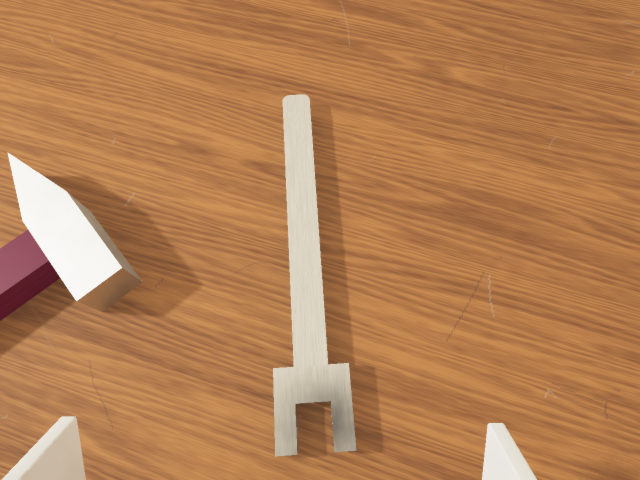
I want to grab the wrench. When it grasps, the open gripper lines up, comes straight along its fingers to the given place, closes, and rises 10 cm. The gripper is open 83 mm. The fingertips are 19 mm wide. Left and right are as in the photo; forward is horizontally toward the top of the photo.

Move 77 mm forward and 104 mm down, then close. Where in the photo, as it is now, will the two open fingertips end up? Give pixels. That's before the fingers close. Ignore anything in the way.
(224, 261) and (391, 262)

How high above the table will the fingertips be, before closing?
10 mm

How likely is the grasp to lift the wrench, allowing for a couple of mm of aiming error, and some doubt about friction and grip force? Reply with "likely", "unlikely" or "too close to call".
likely
